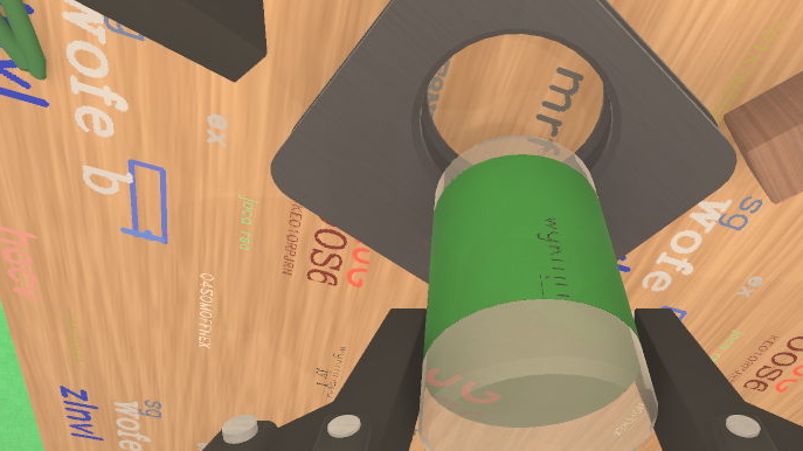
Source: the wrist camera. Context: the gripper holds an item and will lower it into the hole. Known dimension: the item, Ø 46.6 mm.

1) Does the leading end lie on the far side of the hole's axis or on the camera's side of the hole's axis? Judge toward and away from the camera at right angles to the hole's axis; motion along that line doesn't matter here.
far side
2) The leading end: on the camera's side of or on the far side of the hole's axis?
far side
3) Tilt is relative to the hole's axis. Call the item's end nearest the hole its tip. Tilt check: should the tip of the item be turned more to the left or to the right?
right
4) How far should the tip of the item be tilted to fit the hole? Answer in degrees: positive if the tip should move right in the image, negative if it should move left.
+3.2°
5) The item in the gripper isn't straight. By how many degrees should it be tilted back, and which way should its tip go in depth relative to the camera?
3.4°, tip away from the camera
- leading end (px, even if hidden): (514, 199)
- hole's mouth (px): (516, 134)
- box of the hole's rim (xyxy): [418, 37, 613, 211]
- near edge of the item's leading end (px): (514, 137)
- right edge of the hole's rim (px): (613, 132)
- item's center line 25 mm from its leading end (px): (521, 259)
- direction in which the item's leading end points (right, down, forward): [-0.06, -0.65, 0.75]
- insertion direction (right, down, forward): [0.00, -0.61, 0.79]
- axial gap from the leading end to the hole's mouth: 1.9 mm
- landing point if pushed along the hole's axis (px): (514, 196)
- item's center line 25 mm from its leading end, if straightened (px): (515, 255)
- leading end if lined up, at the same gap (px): (516, 137)
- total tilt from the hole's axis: 4.7°
